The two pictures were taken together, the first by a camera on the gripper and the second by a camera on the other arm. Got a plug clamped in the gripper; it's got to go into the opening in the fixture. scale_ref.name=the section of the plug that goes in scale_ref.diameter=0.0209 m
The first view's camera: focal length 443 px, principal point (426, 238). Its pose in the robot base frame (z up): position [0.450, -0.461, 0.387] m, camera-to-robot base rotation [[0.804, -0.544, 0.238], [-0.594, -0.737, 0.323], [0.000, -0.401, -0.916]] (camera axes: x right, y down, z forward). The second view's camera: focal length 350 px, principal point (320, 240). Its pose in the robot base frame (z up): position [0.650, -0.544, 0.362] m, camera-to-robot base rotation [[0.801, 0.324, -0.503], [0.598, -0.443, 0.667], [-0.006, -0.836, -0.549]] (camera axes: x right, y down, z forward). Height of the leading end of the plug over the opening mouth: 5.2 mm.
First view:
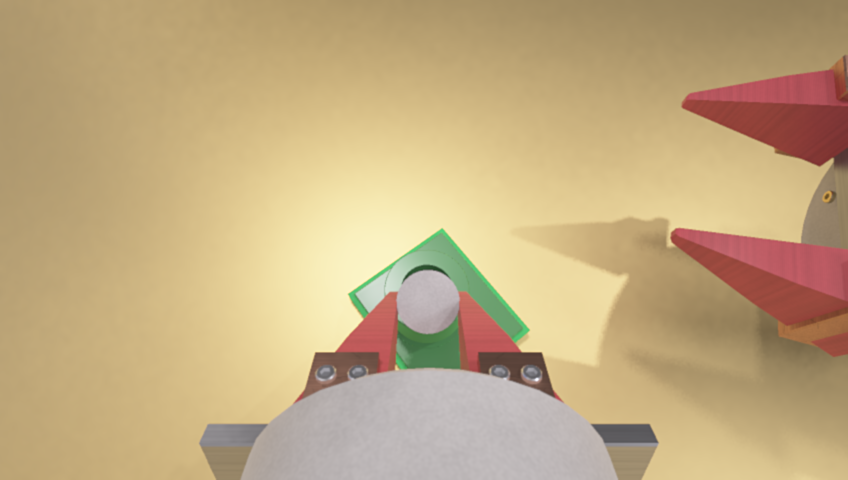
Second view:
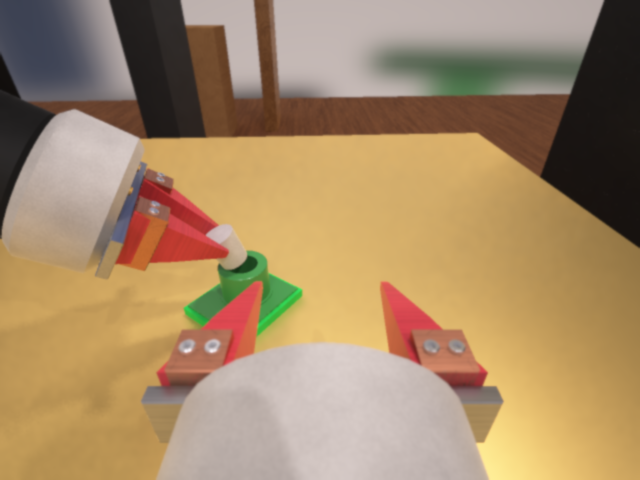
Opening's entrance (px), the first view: (426, 288)
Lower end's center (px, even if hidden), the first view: (426, 296)
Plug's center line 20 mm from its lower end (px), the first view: (427, 300)
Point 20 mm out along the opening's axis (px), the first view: (427, 273)
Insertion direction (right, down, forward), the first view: [0.00, 0.40, 0.92]
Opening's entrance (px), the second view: (242, 264)
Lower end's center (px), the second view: (234, 259)
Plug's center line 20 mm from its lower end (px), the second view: (220, 239)
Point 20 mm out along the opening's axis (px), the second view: (238, 241)
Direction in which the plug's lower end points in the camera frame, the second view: [0.34, 0.71, 0.61]
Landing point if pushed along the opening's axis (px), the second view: (235, 265)
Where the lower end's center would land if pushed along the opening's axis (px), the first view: (426, 299)
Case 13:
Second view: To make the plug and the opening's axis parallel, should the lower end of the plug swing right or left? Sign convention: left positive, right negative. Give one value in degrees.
21
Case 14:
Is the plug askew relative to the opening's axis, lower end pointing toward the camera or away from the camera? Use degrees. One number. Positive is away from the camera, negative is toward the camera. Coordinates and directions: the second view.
1
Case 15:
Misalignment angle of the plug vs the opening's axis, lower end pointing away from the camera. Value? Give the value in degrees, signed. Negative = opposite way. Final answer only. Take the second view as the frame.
1
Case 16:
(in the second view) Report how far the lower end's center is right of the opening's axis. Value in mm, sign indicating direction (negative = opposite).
-4.7
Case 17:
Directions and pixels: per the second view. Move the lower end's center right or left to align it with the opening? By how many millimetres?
Right, 4.7 mm
